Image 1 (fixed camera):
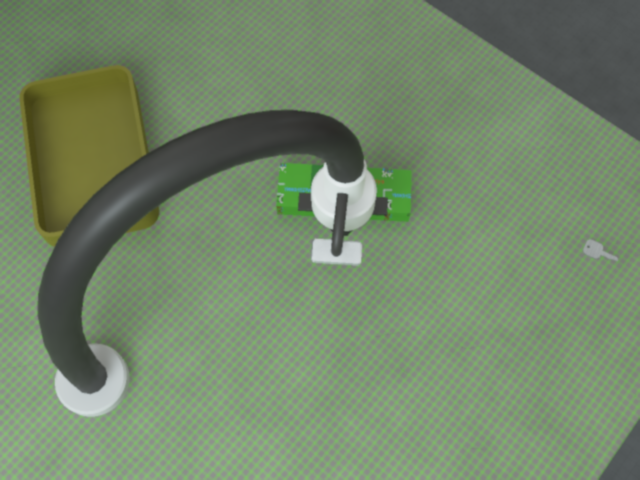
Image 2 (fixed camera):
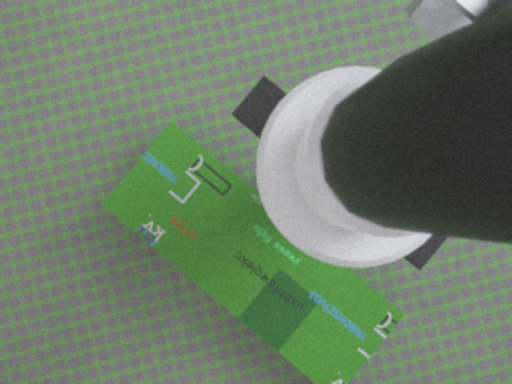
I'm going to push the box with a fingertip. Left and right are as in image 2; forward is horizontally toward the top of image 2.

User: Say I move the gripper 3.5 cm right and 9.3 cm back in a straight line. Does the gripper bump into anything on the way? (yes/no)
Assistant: yes
